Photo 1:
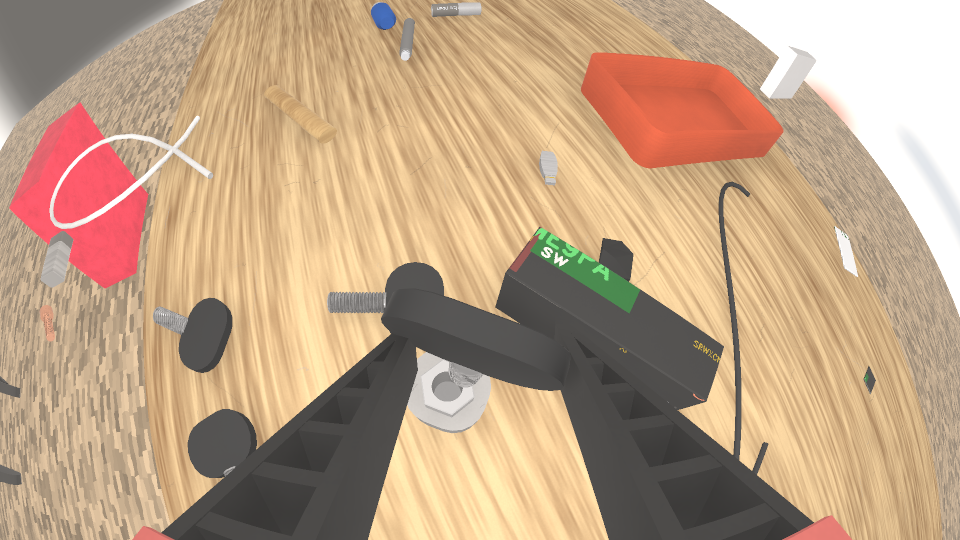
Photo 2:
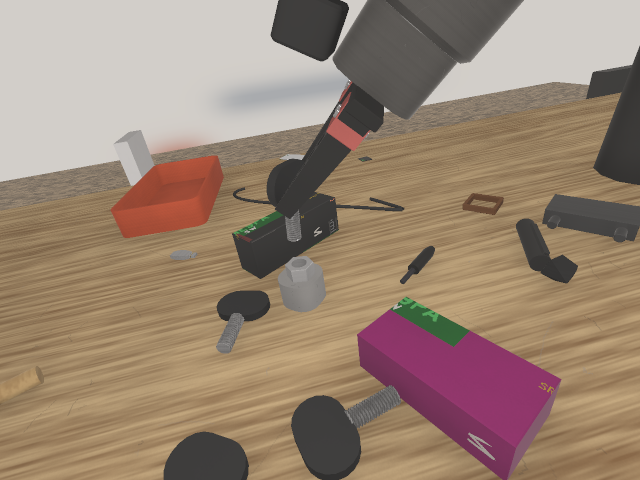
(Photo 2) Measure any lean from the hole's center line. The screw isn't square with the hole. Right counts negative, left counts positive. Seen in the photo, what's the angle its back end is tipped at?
-4°
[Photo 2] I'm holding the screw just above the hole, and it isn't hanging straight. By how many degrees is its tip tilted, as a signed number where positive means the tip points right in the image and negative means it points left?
-4°
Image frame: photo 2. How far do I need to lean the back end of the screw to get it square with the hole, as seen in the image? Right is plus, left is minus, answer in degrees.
-4°
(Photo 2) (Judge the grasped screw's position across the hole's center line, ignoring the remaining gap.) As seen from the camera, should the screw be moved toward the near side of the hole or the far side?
near
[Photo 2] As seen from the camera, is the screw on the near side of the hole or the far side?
far
